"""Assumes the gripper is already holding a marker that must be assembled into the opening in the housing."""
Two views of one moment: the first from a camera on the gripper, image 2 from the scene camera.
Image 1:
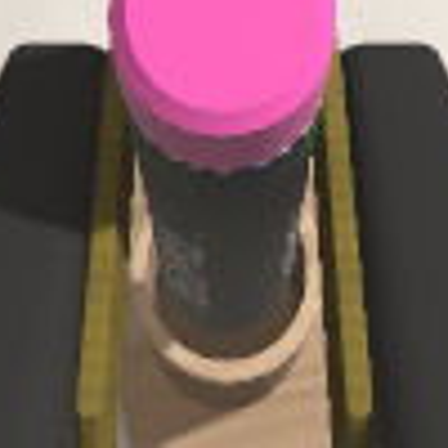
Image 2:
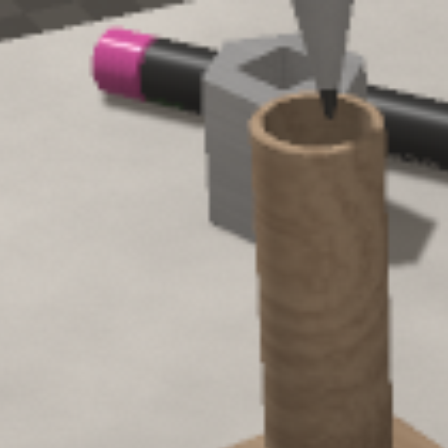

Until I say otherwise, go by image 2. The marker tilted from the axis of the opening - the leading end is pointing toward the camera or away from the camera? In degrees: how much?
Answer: away, 1 deg
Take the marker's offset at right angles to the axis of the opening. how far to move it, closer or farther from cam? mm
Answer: closer, 1 mm
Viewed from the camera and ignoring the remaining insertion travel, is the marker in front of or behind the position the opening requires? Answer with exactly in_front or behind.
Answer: behind
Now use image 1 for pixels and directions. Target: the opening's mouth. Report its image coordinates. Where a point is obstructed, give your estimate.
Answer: [226, 268]
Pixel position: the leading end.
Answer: [226, 292]
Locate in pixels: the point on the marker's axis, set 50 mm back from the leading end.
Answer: [225, 208]
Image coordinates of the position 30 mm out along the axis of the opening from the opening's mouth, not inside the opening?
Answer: [227, 232]
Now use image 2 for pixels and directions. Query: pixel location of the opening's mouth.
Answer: [317, 121]
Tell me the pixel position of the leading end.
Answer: [330, 117]
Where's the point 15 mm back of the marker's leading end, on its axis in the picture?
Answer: [324, 30]
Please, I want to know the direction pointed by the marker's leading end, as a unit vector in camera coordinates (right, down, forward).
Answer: [-0.01, 0.75, 0.66]
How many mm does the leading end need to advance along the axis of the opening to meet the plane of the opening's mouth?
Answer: 0 mm
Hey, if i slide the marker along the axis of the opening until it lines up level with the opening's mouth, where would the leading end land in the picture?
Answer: [330, 118]
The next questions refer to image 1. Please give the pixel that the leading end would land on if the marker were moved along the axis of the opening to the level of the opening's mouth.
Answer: [226, 292]
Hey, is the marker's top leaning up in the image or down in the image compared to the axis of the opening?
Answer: up
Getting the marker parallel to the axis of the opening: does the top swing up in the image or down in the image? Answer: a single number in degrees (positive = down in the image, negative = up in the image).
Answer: 2
